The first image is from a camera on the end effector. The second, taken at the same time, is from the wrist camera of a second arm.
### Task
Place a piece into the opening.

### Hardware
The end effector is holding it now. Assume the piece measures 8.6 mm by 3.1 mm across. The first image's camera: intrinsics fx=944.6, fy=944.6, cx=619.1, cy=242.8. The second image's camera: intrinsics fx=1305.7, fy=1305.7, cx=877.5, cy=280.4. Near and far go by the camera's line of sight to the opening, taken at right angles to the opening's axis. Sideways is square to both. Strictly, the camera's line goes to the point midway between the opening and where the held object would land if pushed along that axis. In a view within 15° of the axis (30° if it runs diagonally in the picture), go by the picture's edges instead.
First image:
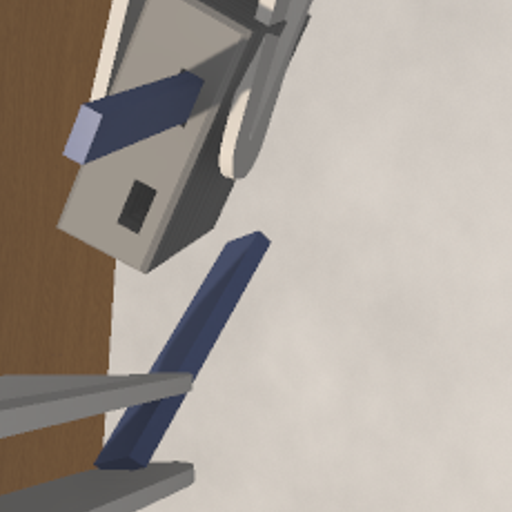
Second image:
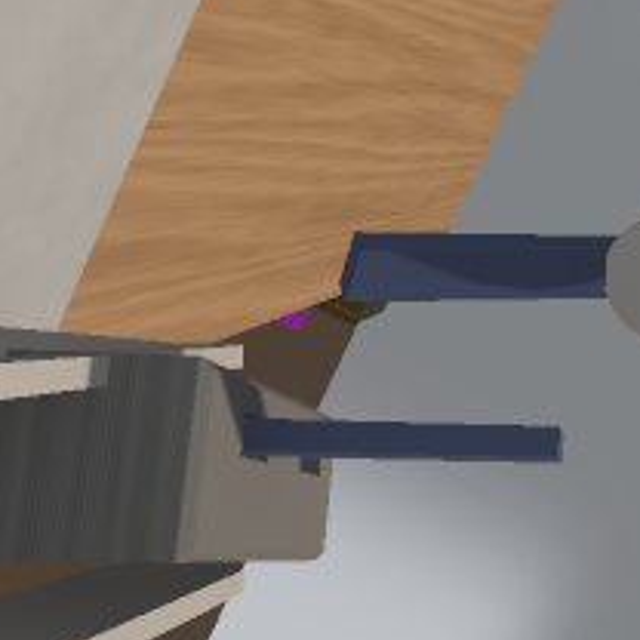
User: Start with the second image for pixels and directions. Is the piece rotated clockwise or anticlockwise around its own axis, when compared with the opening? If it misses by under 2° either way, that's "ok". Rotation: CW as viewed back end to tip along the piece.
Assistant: clockwise

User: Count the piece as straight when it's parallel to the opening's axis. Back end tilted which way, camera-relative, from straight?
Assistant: Away from the camera.

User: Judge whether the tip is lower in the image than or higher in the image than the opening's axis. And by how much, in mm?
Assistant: 22.1 mm higher

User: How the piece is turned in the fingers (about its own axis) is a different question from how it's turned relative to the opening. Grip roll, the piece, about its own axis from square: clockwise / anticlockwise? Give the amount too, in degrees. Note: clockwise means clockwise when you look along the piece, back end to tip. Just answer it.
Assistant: 17° anticlockwise

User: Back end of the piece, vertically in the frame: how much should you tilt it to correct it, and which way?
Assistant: 5°, down

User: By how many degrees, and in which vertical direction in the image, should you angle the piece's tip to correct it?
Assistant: 5° up

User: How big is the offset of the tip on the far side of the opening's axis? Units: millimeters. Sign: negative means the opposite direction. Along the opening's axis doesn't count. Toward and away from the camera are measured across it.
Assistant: -3.6

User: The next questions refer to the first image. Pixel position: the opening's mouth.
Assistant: [136, 206]

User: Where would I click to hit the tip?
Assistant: [249, 241]

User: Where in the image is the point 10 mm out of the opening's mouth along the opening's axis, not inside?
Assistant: [105, 223]

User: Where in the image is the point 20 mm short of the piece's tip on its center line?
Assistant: [198, 329]

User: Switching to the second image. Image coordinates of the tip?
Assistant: [349, 267]

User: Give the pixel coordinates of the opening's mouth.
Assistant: [311, 455]

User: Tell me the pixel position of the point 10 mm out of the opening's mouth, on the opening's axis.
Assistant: [400, 457]

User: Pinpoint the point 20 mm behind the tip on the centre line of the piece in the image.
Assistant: [513, 267]

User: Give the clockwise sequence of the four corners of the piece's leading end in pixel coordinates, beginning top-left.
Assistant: [354, 231], [360, 250], [344, 302], [338, 282]

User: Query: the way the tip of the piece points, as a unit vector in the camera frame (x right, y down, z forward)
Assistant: [-0.78, 0.01, -0.62]

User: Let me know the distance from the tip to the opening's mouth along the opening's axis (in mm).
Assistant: 3.7

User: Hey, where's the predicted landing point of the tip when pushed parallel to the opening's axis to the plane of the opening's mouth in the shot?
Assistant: [316, 265]

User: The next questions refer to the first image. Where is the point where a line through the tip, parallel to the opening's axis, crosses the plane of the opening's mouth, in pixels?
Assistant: [257, 235]
